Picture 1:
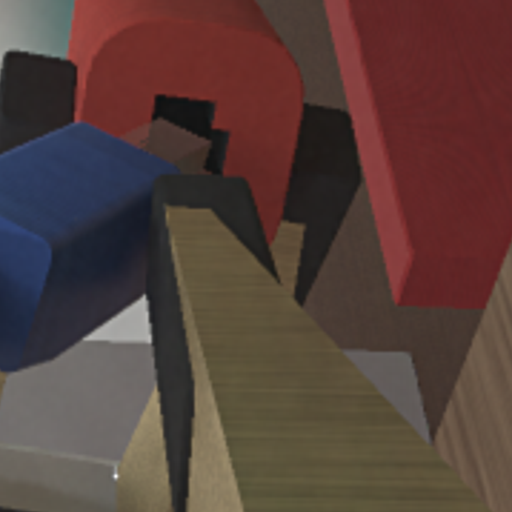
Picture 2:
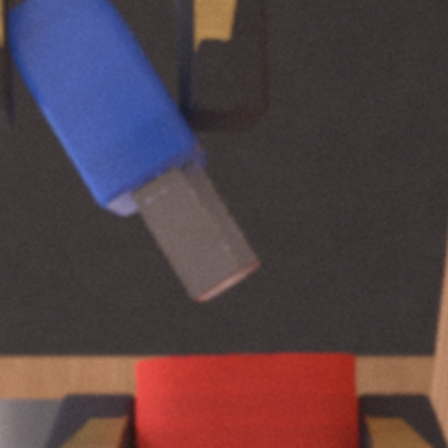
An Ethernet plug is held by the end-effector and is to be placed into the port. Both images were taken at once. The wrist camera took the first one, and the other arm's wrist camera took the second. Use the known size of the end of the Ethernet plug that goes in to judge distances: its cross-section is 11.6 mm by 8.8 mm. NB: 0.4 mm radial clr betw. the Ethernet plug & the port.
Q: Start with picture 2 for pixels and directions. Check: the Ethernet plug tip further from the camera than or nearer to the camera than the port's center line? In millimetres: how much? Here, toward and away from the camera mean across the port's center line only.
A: Nearer, 0.6 mm

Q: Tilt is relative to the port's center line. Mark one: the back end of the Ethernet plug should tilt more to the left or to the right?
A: right

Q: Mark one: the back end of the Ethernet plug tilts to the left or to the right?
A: left

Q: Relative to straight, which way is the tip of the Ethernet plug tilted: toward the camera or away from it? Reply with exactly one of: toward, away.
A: away

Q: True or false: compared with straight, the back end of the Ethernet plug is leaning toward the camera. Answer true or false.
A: true

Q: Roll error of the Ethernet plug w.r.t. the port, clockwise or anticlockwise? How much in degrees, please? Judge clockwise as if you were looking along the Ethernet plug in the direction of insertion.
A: Clockwise, 9°
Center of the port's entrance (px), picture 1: (177, 147)
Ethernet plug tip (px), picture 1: (170, 175)
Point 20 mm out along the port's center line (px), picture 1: (194, 205)
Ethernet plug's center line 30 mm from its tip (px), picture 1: (37, 250)
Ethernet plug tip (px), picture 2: (221, 287)
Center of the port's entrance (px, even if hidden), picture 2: (235, 362)
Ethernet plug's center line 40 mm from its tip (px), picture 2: (53, 11)
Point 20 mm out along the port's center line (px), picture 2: (231, 204)
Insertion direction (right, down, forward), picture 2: [0.03, 1.00, -0.04]
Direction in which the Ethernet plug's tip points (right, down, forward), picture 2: [0.52, 0.85, 0.02]
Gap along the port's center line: 9.5 mm
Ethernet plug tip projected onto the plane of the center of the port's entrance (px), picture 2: (223, 363)
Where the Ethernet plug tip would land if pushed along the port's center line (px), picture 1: (164, 149)

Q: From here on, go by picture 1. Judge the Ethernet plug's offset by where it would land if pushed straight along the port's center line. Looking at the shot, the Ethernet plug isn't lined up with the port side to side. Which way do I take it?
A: Right

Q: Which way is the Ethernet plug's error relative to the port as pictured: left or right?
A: Left

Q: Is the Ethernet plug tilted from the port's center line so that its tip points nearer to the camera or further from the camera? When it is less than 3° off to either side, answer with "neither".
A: Further
